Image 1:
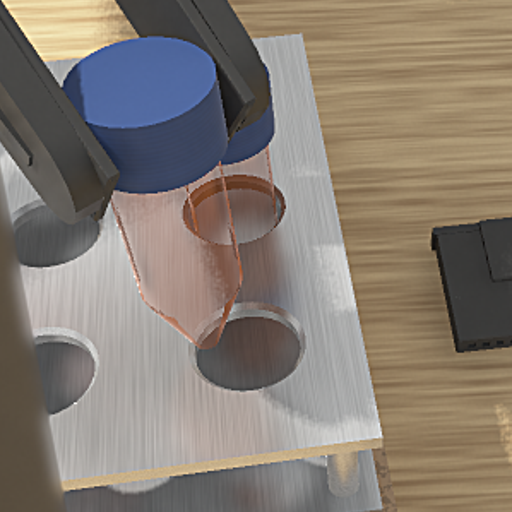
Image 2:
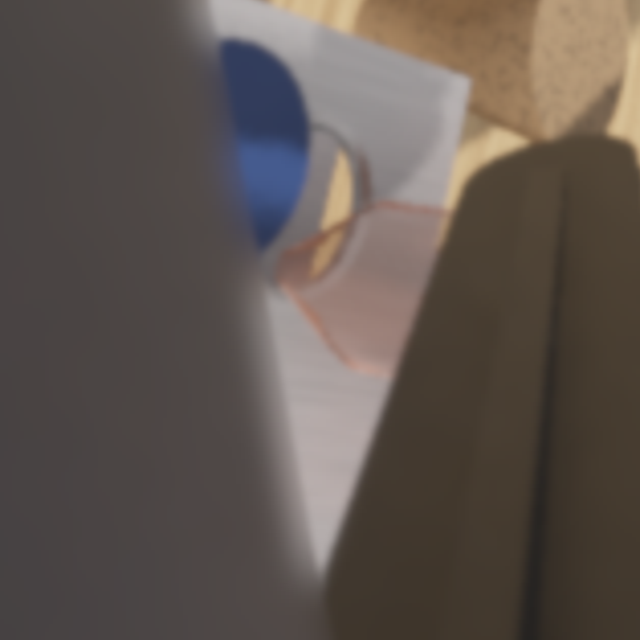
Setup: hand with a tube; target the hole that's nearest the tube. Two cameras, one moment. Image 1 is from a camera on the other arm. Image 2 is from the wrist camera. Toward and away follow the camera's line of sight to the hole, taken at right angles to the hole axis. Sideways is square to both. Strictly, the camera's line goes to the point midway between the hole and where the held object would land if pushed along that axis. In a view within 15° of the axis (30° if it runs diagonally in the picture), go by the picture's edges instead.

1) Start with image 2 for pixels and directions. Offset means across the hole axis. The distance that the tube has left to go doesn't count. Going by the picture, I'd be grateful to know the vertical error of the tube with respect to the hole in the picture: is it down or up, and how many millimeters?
Down, 6 mm
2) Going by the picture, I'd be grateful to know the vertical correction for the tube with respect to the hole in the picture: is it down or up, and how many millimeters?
Up, 6 mm
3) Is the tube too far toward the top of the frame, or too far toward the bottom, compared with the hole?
Too far toward the bottom
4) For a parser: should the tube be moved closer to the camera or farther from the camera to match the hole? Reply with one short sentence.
It should be moved farther from the camera.
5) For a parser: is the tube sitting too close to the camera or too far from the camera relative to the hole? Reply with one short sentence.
It is too close to the camera.
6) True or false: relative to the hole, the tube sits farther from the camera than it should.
False
